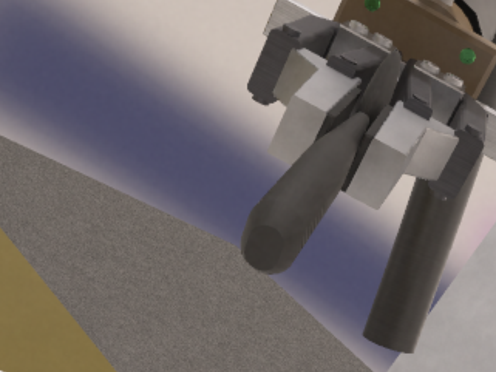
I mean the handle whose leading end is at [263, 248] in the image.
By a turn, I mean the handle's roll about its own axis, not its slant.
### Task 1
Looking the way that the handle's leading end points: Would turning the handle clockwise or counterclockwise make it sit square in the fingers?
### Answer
Counterclockwise
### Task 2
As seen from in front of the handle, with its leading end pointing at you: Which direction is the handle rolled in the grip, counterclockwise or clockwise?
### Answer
Counterclockwise
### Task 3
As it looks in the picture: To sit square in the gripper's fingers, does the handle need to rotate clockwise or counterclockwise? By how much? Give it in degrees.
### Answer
5° clockwise
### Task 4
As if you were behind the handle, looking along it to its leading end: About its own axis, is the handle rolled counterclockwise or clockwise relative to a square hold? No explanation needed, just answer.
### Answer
Clockwise
